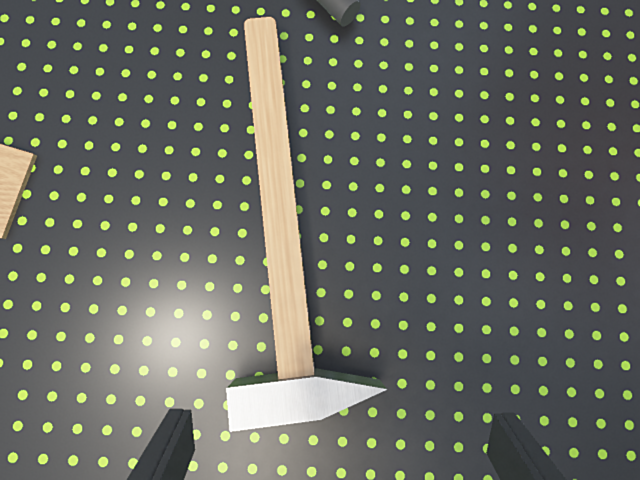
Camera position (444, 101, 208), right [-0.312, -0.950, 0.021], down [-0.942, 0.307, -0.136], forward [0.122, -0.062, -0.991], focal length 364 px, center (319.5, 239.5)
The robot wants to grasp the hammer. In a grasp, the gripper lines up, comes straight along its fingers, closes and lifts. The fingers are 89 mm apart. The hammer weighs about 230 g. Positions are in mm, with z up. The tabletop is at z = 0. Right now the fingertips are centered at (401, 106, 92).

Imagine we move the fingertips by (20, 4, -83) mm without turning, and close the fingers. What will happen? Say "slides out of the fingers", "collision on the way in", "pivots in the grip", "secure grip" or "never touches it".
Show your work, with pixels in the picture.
Open fingertips: (226, 335) and (393, 337)
Their height above the table: 9 mm
Way in: clear.
The fingers overlap it by 10 mm from their tips.
Width at the pads: 17 mm
Once gripped, the pads press on it head-on.
Weight: about 230 g
Center of mass: (291, 363)
The pads can hold that.
Answer: secure grip
